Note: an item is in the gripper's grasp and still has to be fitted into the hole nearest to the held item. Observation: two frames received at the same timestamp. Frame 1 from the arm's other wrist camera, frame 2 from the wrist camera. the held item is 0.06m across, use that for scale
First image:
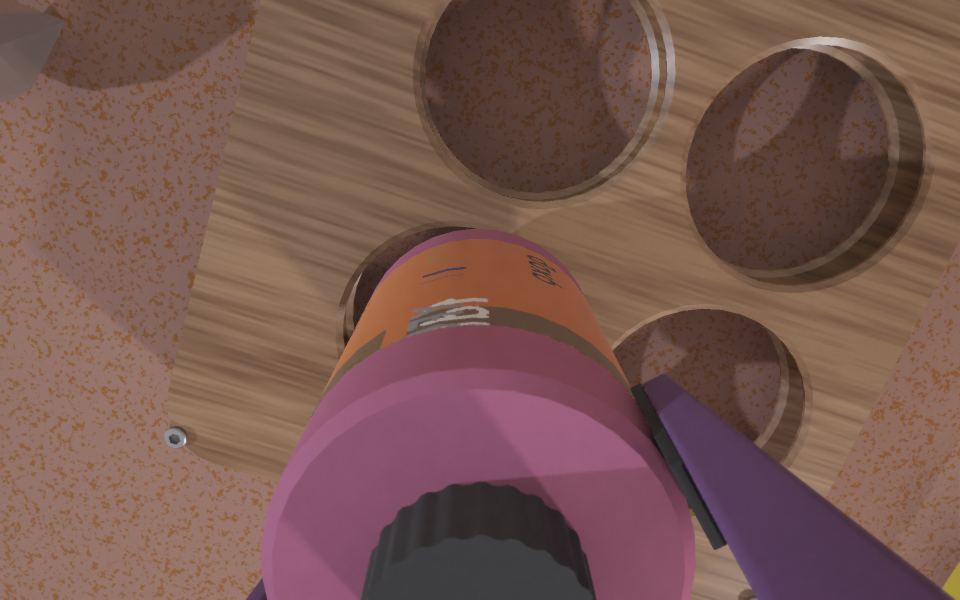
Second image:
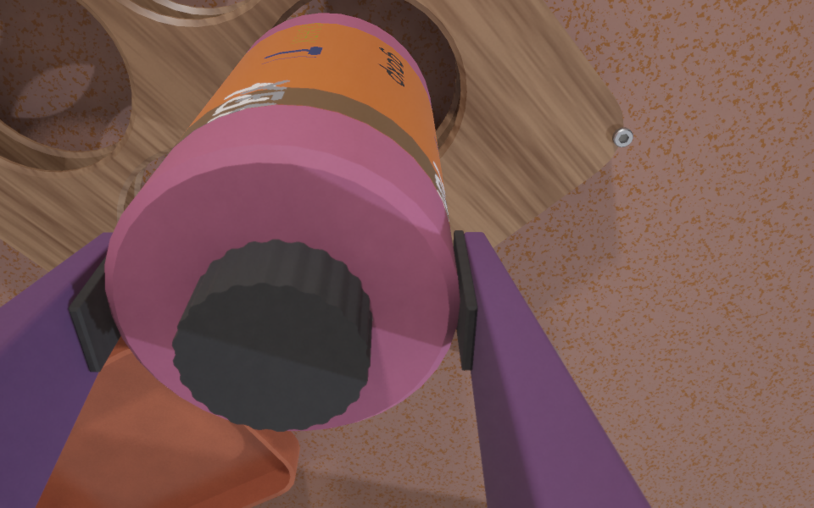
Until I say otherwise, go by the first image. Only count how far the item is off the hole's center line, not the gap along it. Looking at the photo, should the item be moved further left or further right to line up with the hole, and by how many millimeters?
Further left, 6 mm
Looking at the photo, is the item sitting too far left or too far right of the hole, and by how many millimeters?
Too far right, 6 mm
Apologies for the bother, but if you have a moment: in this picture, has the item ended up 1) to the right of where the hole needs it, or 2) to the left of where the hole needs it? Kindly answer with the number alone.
1
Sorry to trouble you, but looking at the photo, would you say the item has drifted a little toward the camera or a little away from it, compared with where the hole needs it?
toward
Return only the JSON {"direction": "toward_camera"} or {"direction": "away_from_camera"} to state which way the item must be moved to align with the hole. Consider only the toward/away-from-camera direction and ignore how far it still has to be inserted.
{"direction": "away_from_camera"}
